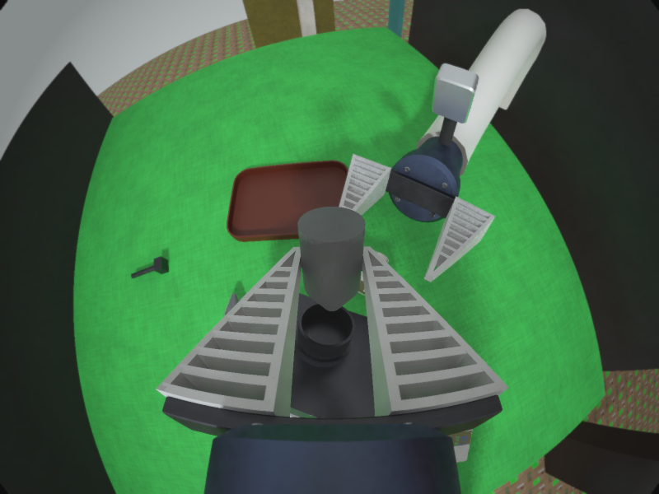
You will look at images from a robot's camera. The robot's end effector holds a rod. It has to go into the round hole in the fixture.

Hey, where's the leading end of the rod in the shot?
(332, 304)

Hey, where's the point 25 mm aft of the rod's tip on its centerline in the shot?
(331, 273)

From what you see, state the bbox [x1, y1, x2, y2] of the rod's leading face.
[323, 298, 340, 311]

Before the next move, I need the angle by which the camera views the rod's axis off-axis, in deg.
40

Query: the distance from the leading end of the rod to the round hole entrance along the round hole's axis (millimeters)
16

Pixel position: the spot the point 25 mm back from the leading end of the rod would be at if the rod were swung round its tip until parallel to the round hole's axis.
(339, 273)

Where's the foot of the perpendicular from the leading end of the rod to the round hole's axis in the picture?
(330, 307)

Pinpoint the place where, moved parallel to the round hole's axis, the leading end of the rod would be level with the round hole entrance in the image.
(328, 320)

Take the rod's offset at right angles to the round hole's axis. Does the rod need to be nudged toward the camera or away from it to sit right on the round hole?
Toward it

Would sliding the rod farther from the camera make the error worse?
Yes

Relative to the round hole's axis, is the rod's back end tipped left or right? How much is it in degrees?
9° left

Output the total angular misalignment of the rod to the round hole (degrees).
9
